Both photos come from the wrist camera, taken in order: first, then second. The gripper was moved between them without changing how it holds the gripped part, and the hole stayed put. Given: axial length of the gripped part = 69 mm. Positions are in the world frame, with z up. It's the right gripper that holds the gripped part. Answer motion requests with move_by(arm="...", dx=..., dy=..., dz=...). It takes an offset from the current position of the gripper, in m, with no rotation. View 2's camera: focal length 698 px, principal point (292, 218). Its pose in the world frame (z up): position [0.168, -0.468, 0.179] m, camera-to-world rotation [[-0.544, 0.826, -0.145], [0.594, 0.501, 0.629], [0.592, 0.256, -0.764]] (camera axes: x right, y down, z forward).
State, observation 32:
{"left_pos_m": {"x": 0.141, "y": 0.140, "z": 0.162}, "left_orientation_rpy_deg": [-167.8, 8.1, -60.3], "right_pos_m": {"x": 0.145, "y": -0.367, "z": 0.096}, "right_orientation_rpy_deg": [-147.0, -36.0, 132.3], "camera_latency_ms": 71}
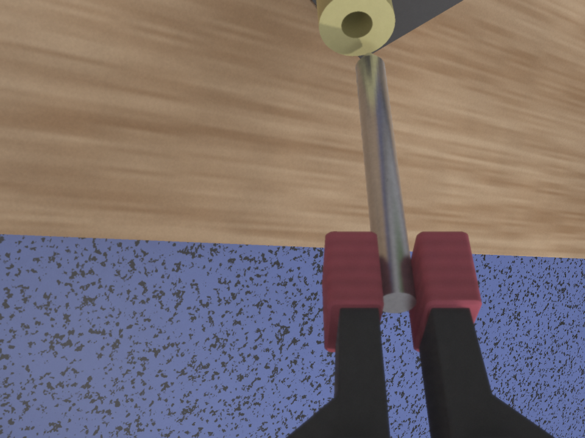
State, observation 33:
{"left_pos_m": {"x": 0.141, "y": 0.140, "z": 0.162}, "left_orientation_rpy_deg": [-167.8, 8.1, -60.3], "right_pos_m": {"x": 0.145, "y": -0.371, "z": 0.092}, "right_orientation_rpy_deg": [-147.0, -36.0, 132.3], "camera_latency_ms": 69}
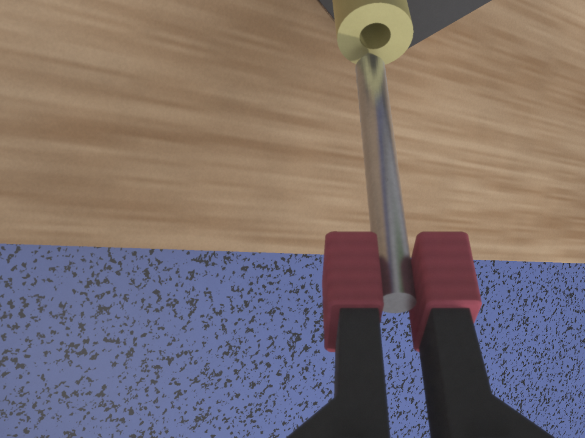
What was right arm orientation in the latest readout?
[-147.0, -36.0, 132.3]
